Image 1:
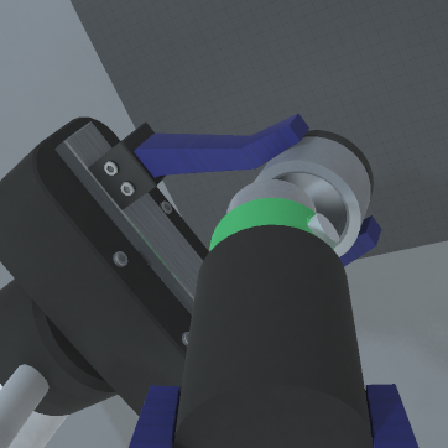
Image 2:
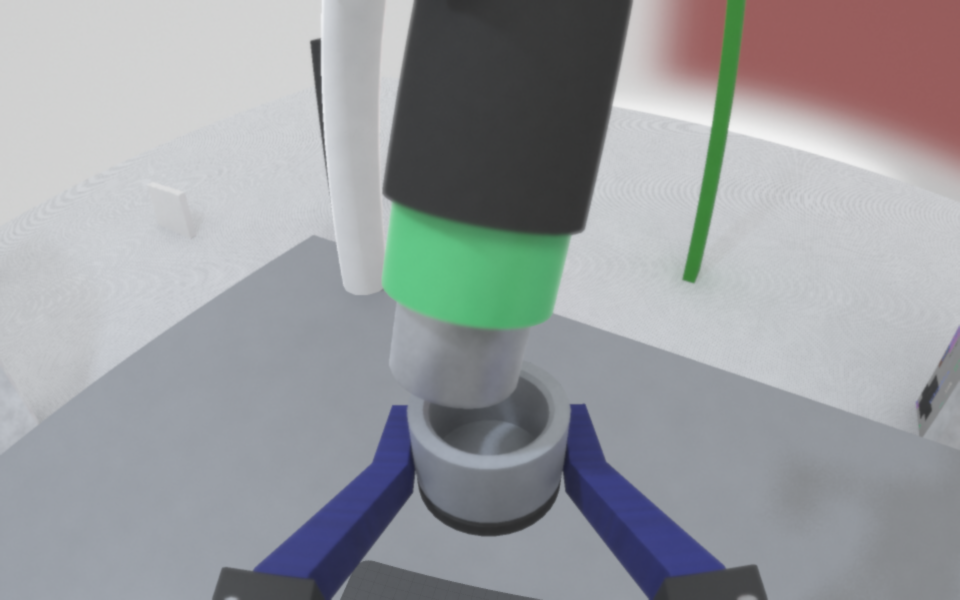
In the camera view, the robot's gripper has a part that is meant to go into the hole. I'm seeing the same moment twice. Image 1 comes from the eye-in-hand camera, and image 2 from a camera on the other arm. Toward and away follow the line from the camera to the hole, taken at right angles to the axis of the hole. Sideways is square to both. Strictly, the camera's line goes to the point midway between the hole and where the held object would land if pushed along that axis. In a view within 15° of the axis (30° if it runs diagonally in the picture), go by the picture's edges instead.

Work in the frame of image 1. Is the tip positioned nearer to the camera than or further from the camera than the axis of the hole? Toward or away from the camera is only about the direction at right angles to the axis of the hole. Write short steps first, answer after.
Image 1: tip at (271, 217), hole at (302, 214)
Image 2: tip at (452, 374), hole at (488, 406)
Let g be the gap along the axis, d the offset away from image 1's camera, and s the offset to the right in image 1
s ≈ -6.8 mm
In image 1 it looks 4.4 mm out along the axis: 0.52 g + 0.85 d + 0.03 s = 4.4
In image 2 it looks 5.7 mm out along the axis: 0.72 g - 0.62 d + 0.32 s = 5.7
Solving: g = 10.2 mm, d = -0.8 mm
Final answer: nearer
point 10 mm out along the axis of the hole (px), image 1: (293, 232)
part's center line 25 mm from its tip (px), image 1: (272, 273)
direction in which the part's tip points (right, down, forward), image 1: [0.01, -0.55, 0.83]
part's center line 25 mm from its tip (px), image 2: (477, 241)
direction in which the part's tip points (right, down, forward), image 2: [-0.18, 0.92, 0.34]
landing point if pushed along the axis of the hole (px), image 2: (455, 414)
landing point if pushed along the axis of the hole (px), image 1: (282, 199)
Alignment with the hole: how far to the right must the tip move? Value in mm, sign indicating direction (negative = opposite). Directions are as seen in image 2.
6.5
